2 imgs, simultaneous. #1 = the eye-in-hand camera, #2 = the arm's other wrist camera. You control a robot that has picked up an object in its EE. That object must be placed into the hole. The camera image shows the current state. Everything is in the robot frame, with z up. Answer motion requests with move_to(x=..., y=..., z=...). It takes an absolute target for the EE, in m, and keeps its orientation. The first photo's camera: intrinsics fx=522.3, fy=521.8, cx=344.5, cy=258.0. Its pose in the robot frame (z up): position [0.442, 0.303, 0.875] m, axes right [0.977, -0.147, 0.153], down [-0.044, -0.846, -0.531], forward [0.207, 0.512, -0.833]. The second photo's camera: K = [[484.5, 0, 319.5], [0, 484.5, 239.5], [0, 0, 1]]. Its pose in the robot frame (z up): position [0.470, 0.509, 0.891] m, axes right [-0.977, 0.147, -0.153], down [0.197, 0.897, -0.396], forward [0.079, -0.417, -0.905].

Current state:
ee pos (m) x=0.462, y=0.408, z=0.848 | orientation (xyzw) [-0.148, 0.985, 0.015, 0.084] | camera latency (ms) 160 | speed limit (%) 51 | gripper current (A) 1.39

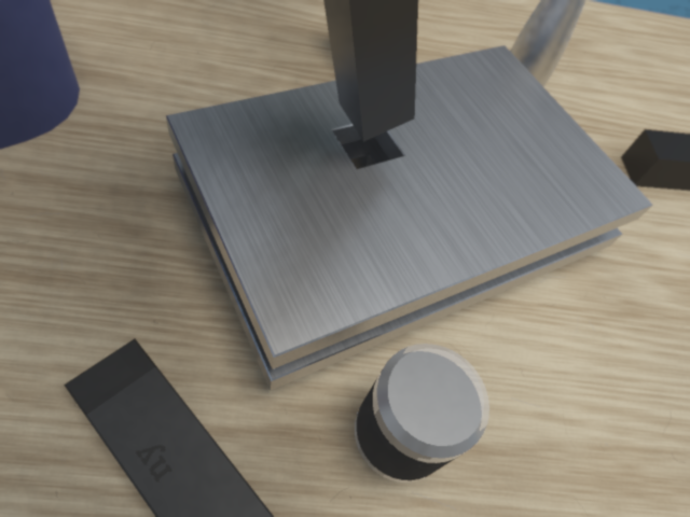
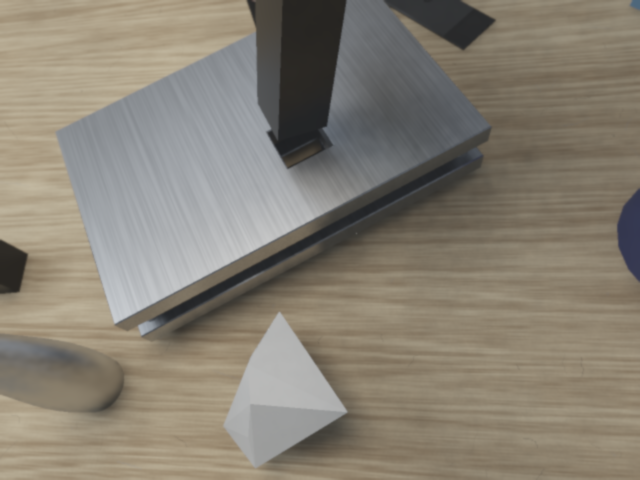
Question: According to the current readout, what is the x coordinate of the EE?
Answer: 0.462
